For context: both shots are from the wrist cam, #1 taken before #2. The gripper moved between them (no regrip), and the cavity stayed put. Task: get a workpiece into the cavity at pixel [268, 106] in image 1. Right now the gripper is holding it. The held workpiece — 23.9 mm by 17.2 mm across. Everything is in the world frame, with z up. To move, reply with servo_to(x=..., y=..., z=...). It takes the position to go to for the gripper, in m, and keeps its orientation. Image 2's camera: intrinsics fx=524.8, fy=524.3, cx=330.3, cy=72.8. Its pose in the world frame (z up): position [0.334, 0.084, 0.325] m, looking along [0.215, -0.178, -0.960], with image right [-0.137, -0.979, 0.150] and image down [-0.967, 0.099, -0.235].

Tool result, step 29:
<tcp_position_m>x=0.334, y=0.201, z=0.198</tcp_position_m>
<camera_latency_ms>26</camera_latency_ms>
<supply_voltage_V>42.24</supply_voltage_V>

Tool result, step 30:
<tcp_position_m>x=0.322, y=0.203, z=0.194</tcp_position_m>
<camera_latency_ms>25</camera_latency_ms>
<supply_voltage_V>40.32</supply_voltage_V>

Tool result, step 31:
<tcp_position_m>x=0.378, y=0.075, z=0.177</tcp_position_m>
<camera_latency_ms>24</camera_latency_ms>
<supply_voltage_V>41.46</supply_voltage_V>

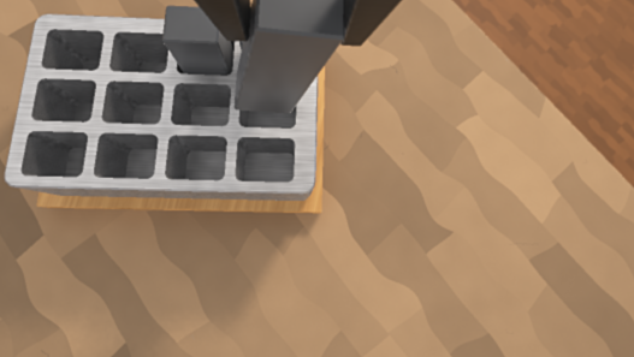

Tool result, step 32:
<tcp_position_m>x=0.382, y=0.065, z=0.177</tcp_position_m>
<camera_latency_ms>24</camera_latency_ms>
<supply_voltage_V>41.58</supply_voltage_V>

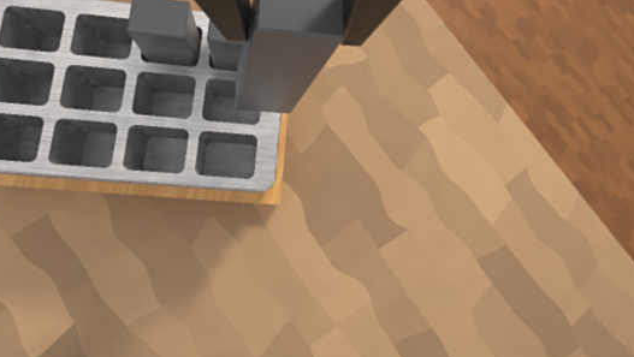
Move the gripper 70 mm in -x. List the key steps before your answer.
Now at x=0.382, y=0.065, z=0.177
Move by x=-0.070, y=0.000, z=0.000
x: 0.382 - 0.070 = 0.312
y: 0.065 + 0.000 = 0.065
z: 0.177 + 0.000 = 0.177
So: servo_to(x=0.312, y=0.065, z=0.177)
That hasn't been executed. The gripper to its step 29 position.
servo_to(x=0.334, y=0.201, z=0.198)
